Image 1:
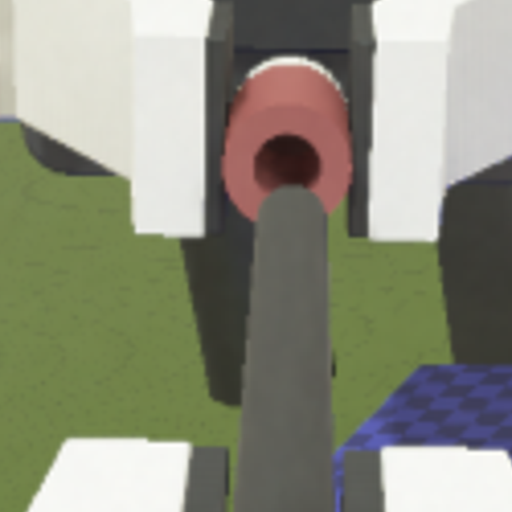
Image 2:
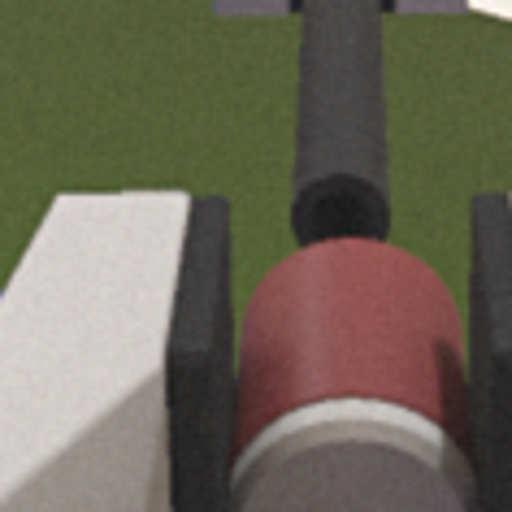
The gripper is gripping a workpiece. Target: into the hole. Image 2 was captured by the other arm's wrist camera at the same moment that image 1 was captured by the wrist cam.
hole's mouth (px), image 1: [287, 167]
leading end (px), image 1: [292, 220]
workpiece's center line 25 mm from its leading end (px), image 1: [289, 300]
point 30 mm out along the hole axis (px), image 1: [284, 249]
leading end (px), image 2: [340, 221]
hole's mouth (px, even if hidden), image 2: [351, 341]
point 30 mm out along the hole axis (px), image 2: [349, 164]
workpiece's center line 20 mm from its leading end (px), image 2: [341, 121]
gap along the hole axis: 20 mm
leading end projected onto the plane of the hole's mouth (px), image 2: [340, 343]
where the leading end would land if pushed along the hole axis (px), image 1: [293, 169]
